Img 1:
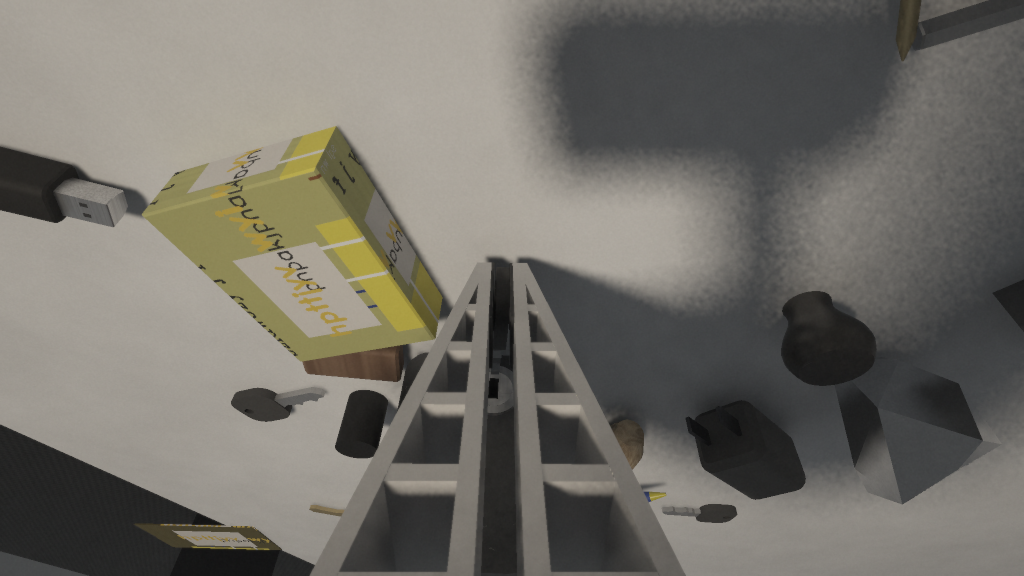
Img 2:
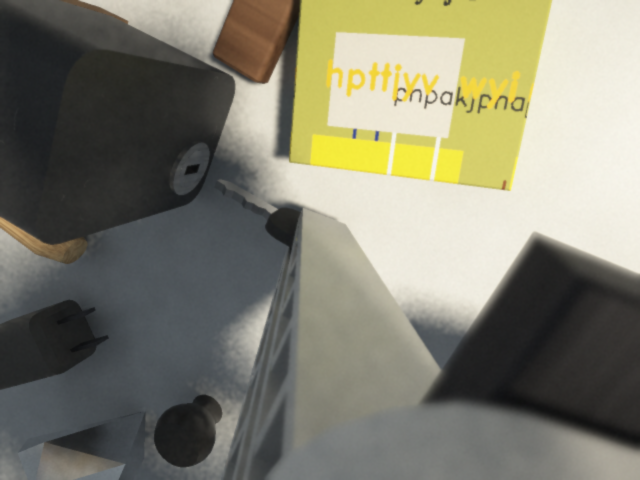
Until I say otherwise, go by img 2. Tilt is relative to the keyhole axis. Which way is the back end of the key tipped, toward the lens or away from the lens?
Away from the lens

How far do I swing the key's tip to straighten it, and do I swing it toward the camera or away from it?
2.4°, away from the camera

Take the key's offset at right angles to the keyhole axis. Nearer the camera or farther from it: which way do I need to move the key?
Nearer the camera.

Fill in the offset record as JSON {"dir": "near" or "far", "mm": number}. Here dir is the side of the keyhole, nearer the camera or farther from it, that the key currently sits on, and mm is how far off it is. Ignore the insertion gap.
{"dir": "far", "mm": 1}

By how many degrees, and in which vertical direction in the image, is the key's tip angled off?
1.7° up

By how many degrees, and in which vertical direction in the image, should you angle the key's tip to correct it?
1.7° down
